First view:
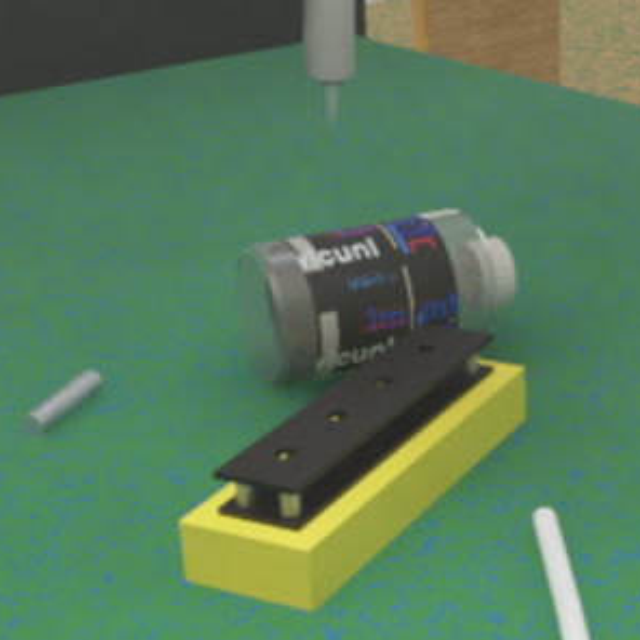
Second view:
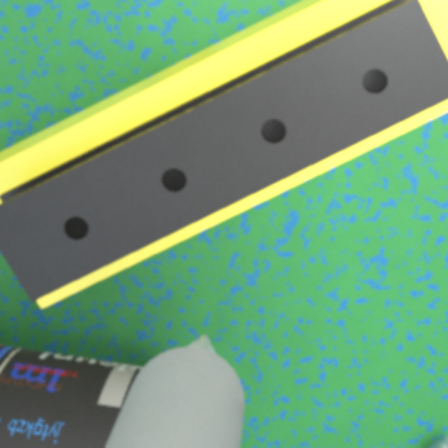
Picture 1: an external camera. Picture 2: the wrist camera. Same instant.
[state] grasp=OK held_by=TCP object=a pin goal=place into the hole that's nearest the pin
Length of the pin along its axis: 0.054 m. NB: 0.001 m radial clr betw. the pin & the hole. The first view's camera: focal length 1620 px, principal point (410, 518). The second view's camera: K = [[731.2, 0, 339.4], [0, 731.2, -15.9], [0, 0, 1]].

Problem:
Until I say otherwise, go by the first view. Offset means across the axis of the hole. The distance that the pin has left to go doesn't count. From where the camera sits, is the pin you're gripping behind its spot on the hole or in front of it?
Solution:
Behind
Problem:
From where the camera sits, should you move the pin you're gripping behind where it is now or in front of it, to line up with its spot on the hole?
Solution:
In front
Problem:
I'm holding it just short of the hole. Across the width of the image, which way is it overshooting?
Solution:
To the right.
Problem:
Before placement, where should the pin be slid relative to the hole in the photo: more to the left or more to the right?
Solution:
It should be slid more to the left.
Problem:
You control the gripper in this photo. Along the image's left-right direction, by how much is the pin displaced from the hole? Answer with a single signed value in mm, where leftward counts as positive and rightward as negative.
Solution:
-2.6 mm
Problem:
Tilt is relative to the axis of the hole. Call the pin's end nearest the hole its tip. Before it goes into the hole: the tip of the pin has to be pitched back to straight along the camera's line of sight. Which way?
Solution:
Toward the lens
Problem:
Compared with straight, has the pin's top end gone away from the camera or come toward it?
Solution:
Toward
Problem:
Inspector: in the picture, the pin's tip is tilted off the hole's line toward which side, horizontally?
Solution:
Left
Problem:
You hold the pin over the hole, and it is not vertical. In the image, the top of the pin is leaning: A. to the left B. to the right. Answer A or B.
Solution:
B
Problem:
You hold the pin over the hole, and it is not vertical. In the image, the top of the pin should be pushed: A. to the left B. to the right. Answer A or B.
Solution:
A
